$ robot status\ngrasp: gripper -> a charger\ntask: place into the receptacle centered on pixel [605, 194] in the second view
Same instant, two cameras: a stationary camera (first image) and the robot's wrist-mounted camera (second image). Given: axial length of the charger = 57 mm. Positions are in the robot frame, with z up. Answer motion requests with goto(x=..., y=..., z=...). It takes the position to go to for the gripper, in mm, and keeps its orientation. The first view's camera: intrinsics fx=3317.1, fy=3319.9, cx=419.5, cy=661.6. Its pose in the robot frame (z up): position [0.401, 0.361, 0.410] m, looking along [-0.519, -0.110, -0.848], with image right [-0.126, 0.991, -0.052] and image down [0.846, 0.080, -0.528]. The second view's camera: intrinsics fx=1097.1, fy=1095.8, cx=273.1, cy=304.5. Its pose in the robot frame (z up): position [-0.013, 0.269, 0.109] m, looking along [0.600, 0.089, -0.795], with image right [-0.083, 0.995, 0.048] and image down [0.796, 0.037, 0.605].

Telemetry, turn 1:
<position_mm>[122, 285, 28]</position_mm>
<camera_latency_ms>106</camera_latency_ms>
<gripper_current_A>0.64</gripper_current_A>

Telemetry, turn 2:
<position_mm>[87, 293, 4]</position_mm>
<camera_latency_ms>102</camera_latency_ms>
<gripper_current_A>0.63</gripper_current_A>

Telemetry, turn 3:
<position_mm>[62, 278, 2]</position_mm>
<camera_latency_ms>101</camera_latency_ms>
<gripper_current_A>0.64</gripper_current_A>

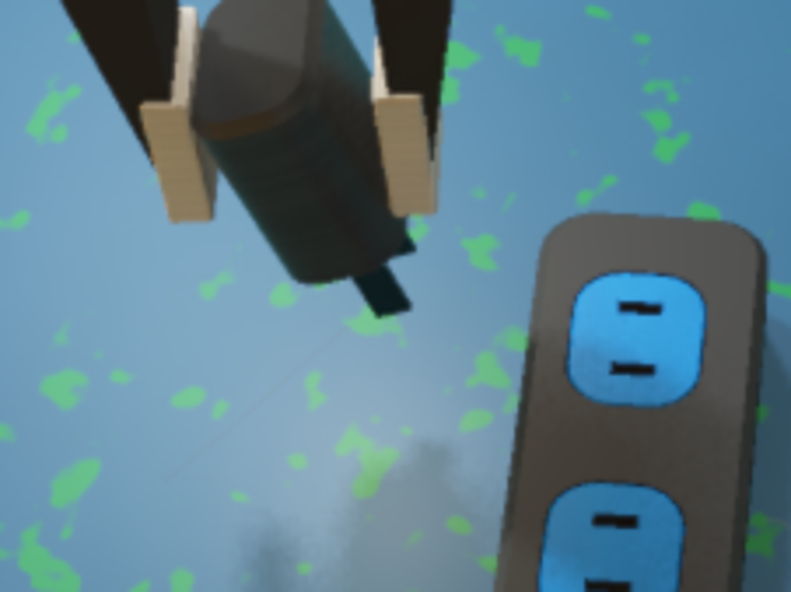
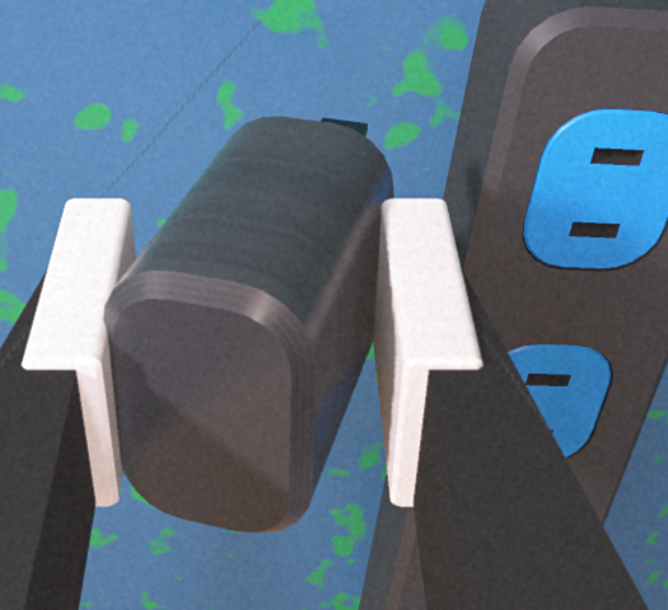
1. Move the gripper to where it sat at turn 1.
goto(x=122, y=285, z=28)
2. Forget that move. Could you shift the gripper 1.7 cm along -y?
goto(x=62, y=261, z=2)
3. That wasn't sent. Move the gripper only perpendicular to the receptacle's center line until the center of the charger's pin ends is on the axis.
goto(x=67, y=318, z=2)
